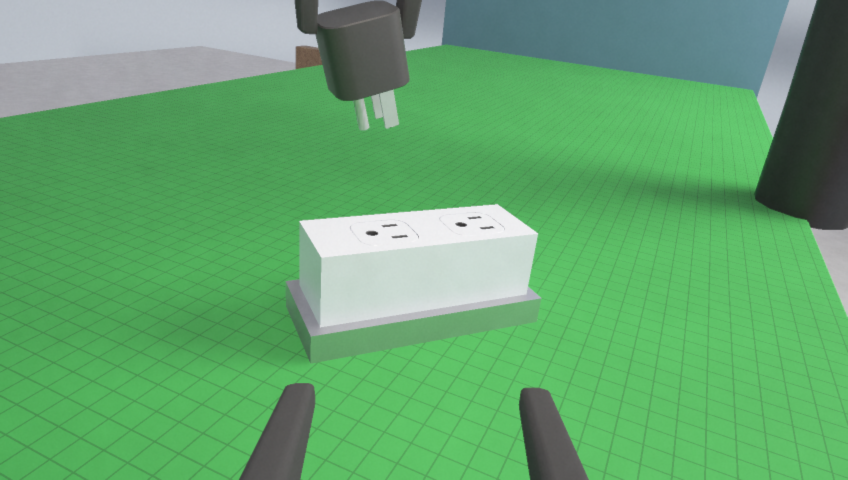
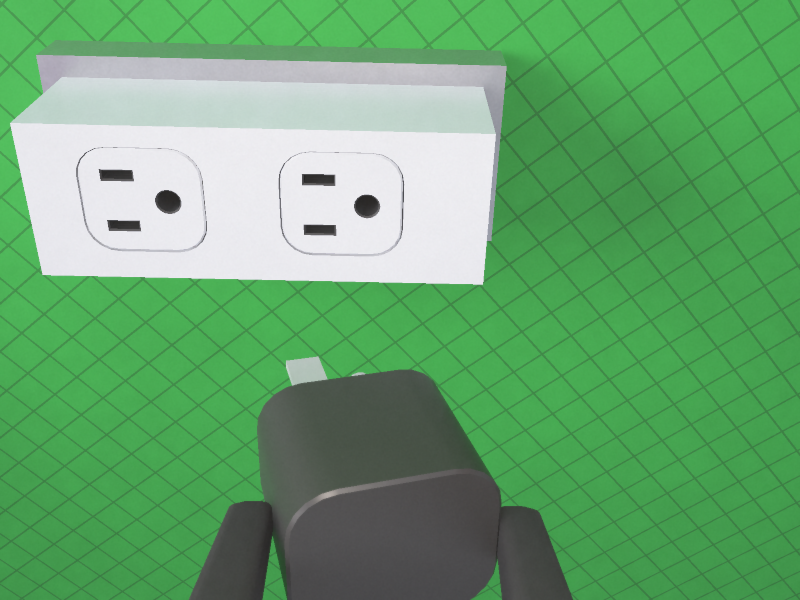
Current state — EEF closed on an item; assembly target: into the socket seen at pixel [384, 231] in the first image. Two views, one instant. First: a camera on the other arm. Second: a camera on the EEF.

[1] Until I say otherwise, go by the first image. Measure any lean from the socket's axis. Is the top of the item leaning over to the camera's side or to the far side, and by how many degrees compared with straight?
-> To the camera's side, 11 degrees.
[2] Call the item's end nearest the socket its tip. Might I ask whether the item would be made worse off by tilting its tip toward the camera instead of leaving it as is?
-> No
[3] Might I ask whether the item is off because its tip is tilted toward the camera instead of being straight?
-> No
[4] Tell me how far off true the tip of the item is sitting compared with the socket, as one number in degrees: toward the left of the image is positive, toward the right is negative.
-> -13°
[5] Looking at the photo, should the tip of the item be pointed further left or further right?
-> It should be pointed further left.
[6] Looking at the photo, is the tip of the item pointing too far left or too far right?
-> It's pointing too far right.
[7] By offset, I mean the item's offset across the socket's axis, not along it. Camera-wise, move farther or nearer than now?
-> Nearer
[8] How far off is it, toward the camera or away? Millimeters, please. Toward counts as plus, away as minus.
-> -16.7 mm
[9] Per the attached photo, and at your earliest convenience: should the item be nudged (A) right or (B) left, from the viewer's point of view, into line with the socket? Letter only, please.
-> A
